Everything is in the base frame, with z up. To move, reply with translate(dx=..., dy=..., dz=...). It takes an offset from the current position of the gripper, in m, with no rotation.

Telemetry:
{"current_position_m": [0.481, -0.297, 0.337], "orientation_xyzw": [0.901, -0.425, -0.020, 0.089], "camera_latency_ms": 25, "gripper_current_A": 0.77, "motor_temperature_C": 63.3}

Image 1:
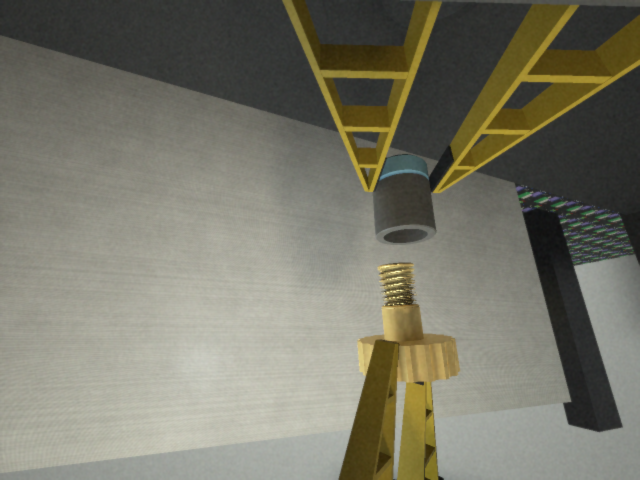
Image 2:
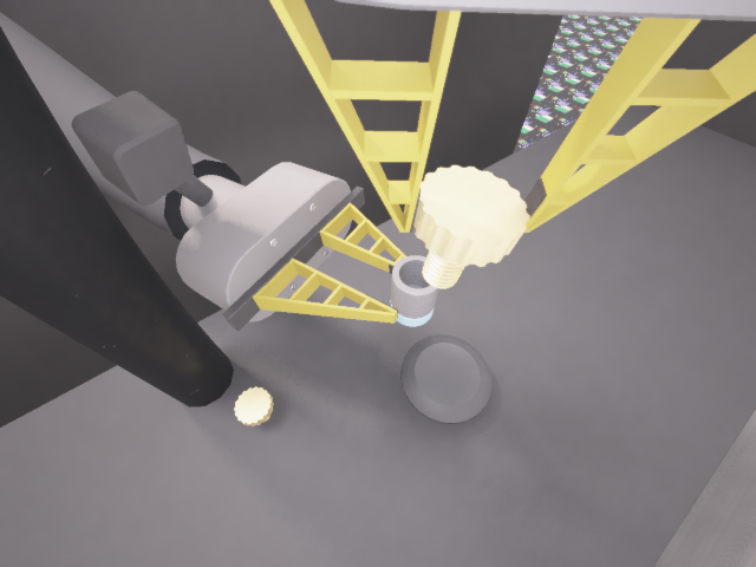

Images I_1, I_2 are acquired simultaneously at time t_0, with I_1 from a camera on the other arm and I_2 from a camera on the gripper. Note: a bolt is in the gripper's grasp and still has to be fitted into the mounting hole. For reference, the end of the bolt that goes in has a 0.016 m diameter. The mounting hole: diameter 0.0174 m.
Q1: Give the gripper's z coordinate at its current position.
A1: 0.337
